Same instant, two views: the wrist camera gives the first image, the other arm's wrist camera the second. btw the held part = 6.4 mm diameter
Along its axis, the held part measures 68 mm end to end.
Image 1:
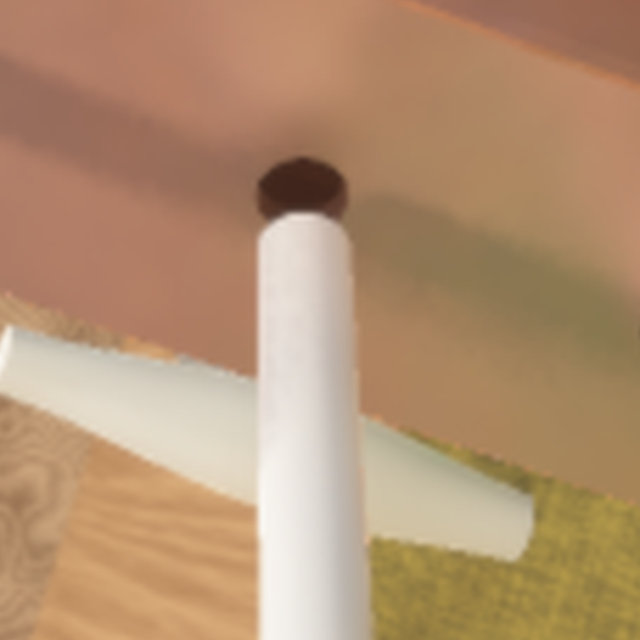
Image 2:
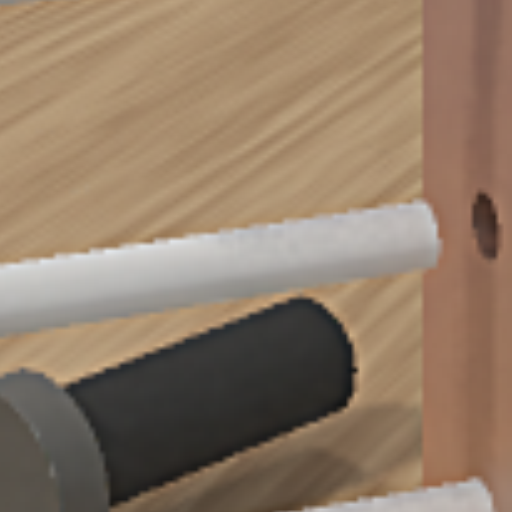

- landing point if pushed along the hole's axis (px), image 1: (302, 196)
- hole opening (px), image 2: (485, 226)
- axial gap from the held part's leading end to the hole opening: 6 mm
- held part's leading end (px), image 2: (426, 235)
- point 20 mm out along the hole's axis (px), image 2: (282, 257)
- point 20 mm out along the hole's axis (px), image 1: (307, 393)
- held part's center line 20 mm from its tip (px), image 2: (220, 267)
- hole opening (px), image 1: (302, 196)
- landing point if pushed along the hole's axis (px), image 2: (485, 226)
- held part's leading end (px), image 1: (303, 250)
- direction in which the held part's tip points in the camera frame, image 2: [0.96, -0.15, 0.25]
